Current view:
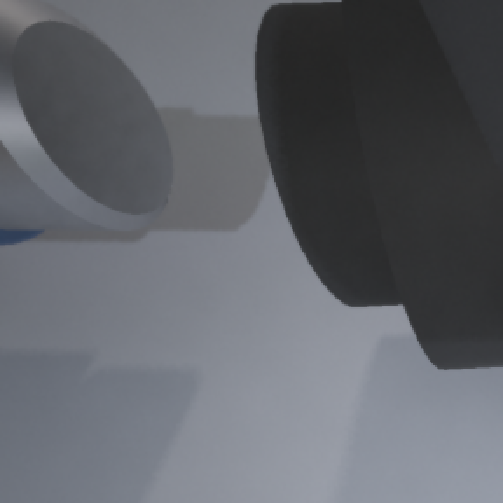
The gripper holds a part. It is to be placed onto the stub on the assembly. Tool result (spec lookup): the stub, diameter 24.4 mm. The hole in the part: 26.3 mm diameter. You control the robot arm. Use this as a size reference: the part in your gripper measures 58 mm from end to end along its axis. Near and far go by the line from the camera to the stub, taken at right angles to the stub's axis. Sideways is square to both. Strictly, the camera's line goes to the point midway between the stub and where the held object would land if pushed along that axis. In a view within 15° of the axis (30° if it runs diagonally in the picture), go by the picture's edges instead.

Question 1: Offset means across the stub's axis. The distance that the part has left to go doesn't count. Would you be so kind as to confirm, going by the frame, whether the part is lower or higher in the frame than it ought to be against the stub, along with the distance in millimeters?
Lower, 5.3 mm
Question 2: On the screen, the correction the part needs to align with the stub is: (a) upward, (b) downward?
(a) upward
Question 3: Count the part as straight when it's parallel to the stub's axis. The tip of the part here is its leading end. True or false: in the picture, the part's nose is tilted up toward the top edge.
False
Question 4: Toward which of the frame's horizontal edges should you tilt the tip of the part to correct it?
Toward the top edge
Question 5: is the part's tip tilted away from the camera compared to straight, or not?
no
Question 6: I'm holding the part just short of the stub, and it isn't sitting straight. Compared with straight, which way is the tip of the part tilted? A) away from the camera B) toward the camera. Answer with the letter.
B
